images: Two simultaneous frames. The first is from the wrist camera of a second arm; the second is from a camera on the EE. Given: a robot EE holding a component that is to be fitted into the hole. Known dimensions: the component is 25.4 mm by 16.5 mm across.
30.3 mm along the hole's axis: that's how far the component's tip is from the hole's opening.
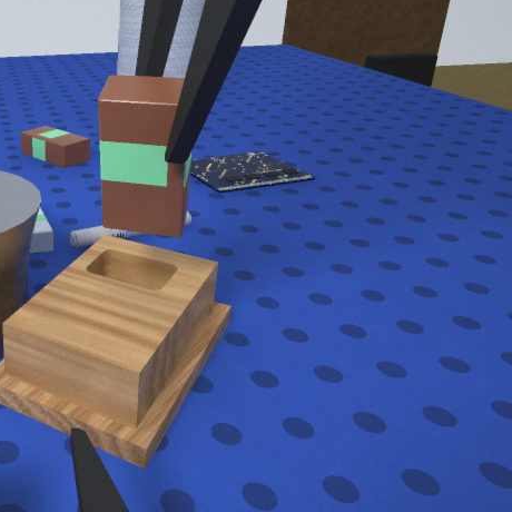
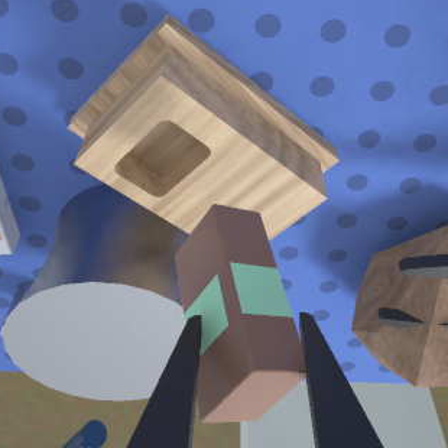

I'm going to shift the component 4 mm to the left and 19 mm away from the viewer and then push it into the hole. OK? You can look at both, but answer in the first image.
Not yet. Tilt the component's back end 14 degrees away from the viewer, pivoting on its tip. Turn it 13 degrees clockwise, as seen from its back end. Then make that move, and guide it straight in.
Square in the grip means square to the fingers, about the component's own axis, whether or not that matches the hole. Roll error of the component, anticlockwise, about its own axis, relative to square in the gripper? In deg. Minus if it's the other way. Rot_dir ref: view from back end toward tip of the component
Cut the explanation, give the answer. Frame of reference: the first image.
-32
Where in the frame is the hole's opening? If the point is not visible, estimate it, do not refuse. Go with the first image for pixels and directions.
(131, 268)
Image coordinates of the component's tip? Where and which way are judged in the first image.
(145, 217)
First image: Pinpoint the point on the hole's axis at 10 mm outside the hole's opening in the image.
(132, 245)
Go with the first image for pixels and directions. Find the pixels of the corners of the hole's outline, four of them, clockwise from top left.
(82, 270), (107, 247), (180, 266), (159, 292)
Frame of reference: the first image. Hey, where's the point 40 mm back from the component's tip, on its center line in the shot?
(147, 110)
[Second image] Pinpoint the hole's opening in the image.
(162, 160)
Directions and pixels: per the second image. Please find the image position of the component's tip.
(216, 234)
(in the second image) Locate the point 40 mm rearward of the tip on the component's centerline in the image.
(248, 368)
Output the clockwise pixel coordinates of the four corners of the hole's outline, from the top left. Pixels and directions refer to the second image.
(110, 169), (165, 116), (215, 151), (159, 200)
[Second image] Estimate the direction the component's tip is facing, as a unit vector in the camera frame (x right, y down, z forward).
[-0.24, -0.63, 0.74]
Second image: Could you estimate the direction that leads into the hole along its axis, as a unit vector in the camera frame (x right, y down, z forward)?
[-0.02, -0.55, 0.83]
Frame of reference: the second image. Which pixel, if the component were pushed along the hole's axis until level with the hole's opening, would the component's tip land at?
(219, 167)
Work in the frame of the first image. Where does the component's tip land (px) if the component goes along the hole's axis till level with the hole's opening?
(141, 296)
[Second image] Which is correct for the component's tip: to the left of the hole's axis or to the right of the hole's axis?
right
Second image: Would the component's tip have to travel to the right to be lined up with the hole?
no
